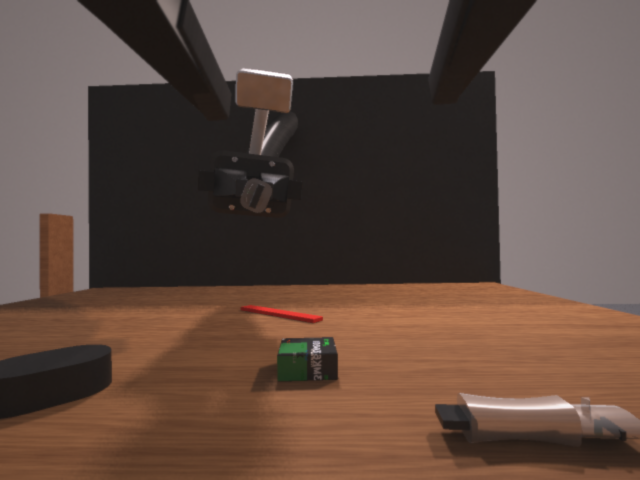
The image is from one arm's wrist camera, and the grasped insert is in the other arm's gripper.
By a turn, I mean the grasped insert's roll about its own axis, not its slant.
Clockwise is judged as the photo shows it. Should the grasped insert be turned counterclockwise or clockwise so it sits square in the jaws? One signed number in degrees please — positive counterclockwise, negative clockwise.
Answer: 18
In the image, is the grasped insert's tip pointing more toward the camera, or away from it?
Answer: toward
